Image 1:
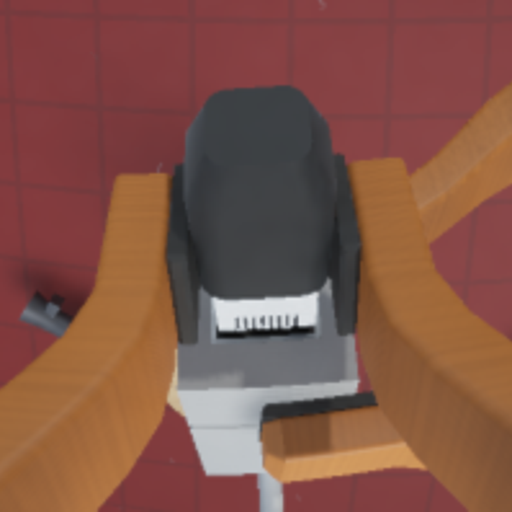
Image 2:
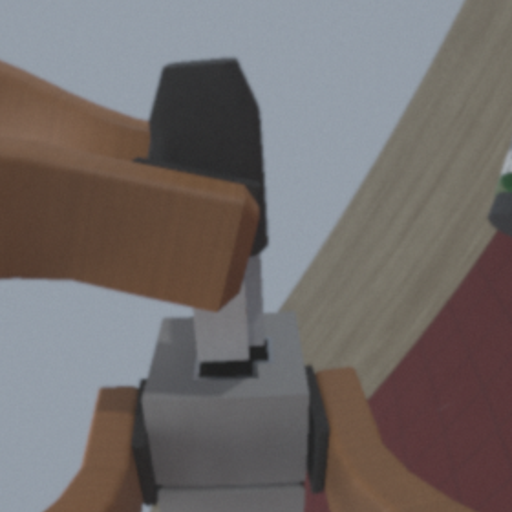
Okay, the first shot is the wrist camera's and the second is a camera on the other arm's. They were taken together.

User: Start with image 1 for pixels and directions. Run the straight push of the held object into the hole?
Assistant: Yes. It's lined up and straight, so push it straight in.
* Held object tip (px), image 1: (266, 305)
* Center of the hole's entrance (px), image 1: (264, 311)
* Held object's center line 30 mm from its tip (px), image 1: (259, 173)
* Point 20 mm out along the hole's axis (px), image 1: (260, 235)
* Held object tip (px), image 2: (224, 338)
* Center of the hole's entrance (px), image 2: (226, 352)
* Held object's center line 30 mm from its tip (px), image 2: (207, 125)
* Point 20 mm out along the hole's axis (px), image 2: (217, 220)
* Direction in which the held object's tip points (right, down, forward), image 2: [0.11, 0.96, 0.24]
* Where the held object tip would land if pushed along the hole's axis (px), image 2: (225, 352)
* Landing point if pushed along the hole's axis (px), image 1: (266, 312)
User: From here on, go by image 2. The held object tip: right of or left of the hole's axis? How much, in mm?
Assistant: Left, 0.2 mm
